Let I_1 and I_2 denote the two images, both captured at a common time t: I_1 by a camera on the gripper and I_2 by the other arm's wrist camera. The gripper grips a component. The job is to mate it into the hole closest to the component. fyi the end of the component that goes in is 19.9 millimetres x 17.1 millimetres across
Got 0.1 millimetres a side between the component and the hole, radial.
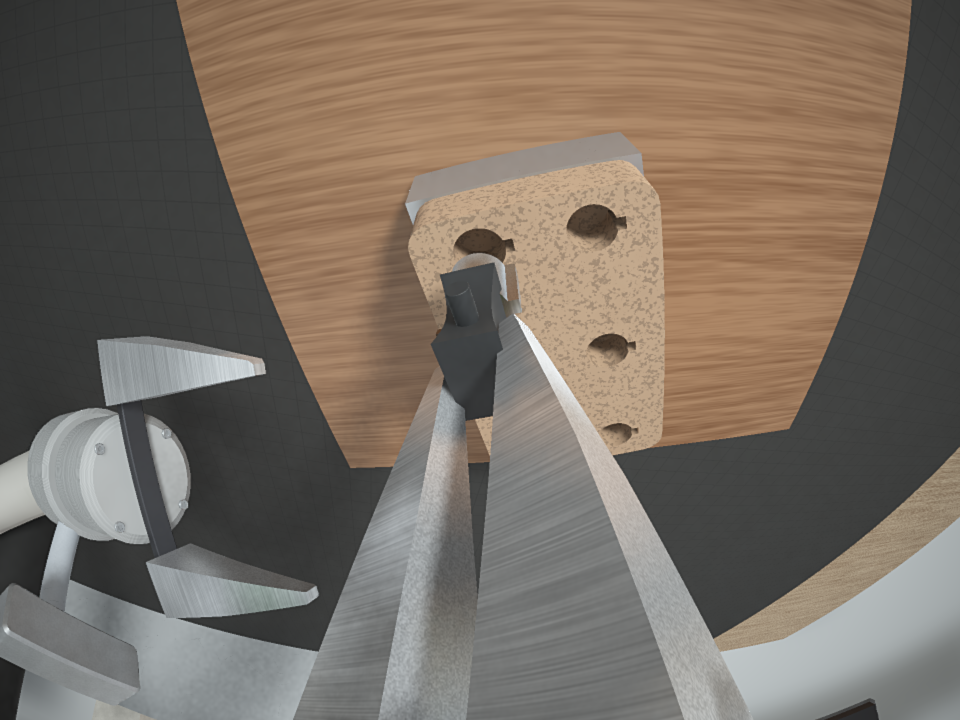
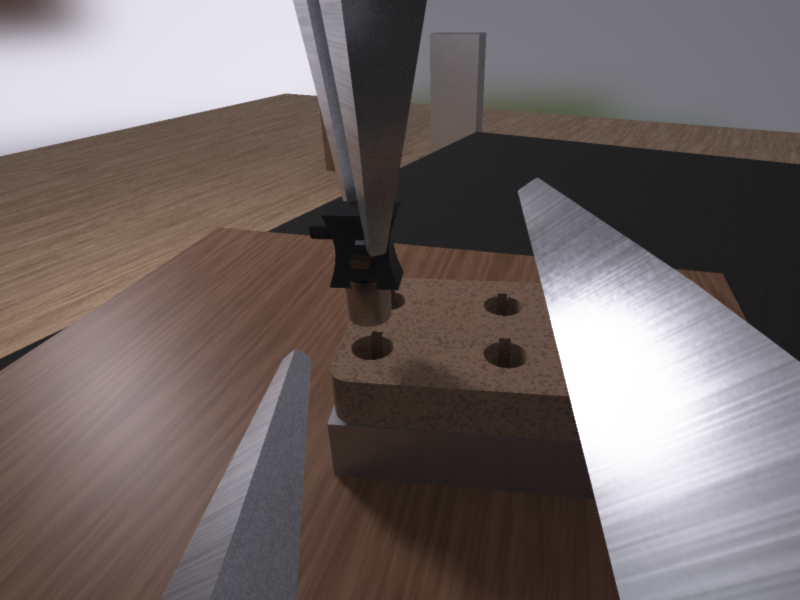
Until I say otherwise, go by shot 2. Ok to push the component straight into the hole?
Yes. It's lined up and straight, so push it straight in.

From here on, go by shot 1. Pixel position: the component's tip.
[479, 276]

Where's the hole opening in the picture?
[479, 251]

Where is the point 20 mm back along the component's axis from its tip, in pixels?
[479, 316]

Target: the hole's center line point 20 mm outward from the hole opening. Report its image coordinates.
[479, 284]

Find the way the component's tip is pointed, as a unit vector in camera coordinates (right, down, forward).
[0.00, -0.67, 0.75]

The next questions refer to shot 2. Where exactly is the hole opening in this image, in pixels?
[372, 347]

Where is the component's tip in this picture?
[370, 315]

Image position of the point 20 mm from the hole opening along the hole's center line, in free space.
[369, 305]

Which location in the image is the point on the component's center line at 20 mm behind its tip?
[366, 270]

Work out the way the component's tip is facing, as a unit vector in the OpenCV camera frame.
[0.03, 0.86, 0.51]

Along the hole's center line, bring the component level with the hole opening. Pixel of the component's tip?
[372, 347]

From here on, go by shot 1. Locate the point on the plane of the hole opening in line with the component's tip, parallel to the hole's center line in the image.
[479, 252]

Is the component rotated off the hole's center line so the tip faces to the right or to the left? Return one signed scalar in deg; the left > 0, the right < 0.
0

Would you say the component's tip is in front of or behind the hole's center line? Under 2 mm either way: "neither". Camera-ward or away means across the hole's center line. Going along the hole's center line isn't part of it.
neither
